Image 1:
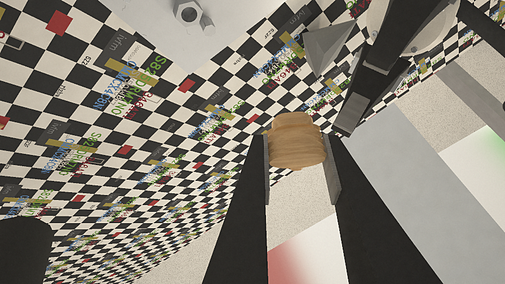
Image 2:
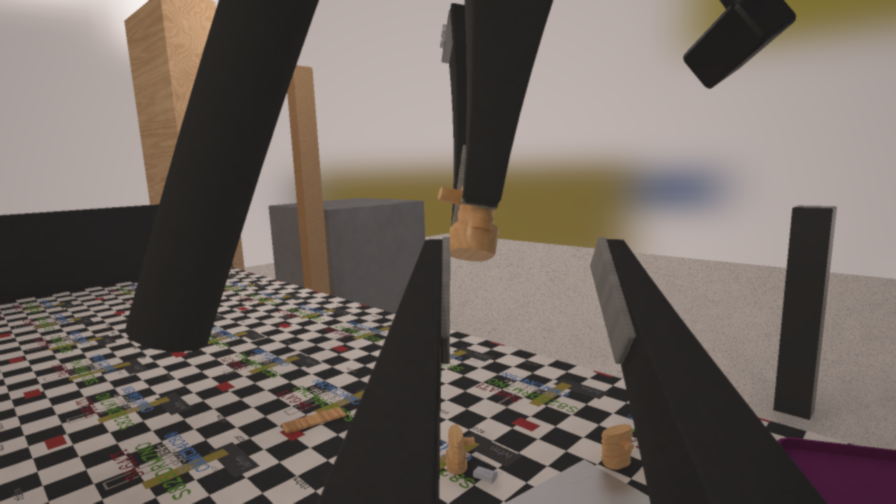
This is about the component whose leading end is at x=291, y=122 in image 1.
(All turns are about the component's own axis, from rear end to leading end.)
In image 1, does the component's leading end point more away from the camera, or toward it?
Away
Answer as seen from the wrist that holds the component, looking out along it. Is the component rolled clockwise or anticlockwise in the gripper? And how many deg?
Anticlockwise, 8 degrees
